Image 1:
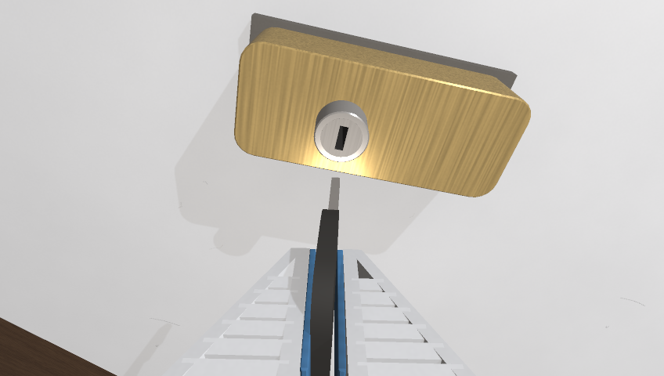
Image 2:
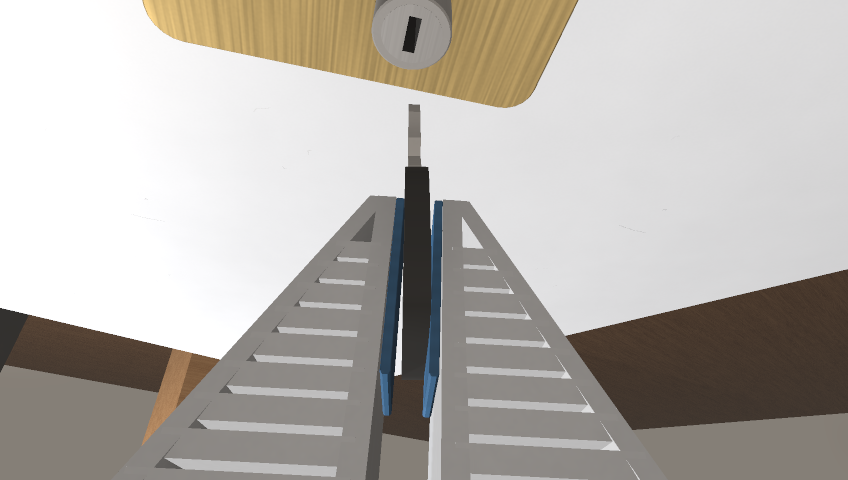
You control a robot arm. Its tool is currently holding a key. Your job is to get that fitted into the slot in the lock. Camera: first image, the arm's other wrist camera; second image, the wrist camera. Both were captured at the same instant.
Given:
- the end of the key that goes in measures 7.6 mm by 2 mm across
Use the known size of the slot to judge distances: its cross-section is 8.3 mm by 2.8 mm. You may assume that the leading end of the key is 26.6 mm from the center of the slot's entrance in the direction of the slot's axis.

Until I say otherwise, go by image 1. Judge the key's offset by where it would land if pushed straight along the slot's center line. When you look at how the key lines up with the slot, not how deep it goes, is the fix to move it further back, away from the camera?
No

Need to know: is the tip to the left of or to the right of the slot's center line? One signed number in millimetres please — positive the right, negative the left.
-1.5

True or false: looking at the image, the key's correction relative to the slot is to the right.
True

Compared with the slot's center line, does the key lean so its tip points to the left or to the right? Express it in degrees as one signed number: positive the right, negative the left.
2

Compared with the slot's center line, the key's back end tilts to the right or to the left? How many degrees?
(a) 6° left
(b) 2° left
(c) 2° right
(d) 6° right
b

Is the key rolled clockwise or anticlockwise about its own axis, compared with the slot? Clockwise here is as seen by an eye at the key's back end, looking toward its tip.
Anticlockwise

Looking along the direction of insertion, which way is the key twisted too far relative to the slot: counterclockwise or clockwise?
counterclockwise

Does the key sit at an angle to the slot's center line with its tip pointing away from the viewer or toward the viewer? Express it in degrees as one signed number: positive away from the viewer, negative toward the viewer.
0

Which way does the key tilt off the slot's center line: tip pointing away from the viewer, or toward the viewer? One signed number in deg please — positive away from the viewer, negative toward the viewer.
0
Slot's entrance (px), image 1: [341, 138]
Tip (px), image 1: [335, 183]
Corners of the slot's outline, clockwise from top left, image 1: [340, 125], [348, 127], [342, 150], [334, 148]
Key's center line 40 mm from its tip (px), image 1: [324, 308]
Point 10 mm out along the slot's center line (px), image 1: [341, 152]
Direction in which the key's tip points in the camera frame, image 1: [0.06, -0.54, 0.84]
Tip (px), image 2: [414, 109]
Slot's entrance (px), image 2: [411, 35]
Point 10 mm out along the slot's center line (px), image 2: [409, 61]
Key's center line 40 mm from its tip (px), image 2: [414, 296]
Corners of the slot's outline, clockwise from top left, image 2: [409, 15], [422, 18], [414, 53], [402, 50]
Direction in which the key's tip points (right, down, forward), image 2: [-0.01, -0.80, 0.60]
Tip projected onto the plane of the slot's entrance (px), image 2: [418, 32]
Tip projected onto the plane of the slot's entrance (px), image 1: [336, 140]
